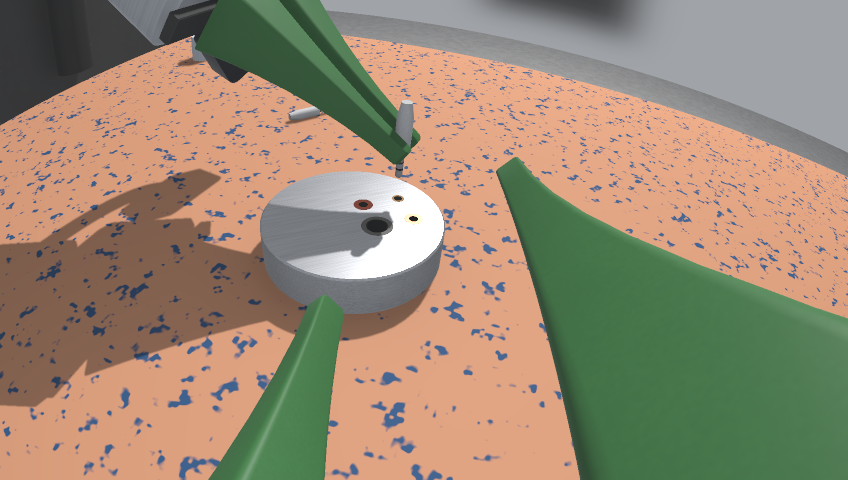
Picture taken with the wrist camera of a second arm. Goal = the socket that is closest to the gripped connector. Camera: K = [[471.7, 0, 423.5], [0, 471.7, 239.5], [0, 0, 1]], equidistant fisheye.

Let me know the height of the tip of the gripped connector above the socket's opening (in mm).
13.8
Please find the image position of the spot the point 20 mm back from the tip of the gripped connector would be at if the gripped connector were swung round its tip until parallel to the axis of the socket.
(401, 138)
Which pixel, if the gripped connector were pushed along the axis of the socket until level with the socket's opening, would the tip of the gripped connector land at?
(396, 200)
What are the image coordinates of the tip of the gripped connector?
(398, 176)
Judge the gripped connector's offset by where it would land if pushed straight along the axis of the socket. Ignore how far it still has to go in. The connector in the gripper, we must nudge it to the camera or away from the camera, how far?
Away from the camera, 2.2 mm.
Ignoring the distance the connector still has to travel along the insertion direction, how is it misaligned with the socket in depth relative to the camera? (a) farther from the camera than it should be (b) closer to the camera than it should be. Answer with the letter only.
b
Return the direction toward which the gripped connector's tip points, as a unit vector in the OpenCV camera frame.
[-0.13, 0.78, 0.61]
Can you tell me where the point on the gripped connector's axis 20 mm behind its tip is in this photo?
(402, 139)
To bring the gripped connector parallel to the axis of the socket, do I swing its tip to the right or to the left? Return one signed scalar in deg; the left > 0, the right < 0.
-1
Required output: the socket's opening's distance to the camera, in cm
23.5 cm
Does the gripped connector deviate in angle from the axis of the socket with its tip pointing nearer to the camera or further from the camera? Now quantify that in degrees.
1° further
